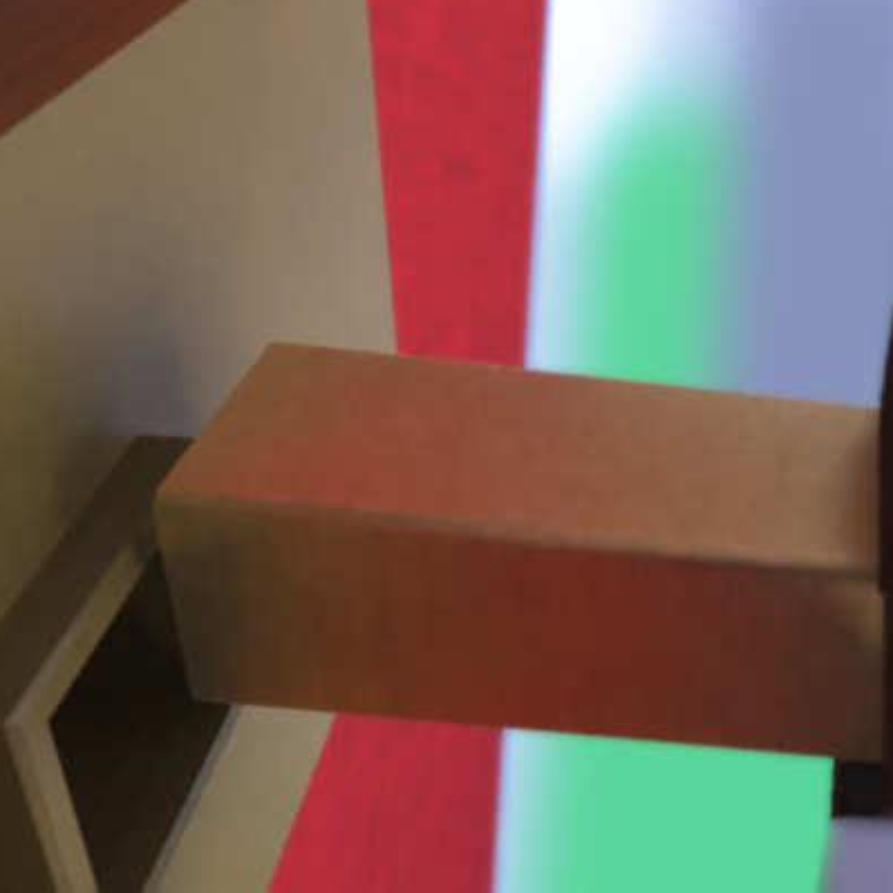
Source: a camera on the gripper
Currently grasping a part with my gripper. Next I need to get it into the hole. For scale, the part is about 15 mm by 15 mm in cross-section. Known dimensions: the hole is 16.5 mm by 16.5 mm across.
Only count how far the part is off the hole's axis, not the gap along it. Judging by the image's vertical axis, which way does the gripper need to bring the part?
Down
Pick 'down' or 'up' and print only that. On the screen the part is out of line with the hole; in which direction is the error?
up
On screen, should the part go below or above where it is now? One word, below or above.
below
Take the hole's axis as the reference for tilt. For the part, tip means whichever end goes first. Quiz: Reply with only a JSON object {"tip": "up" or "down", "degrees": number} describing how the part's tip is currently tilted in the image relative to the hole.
{"tip": "up", "degrees": 3}
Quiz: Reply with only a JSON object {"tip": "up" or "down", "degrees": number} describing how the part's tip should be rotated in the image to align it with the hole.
{"tip": "down", "degrees": 3}
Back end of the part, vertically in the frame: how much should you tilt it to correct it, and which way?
3°, up
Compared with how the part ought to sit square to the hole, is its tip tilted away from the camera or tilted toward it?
Away from the camera
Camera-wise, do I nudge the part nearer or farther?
nearer
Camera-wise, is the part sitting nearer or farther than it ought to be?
farther
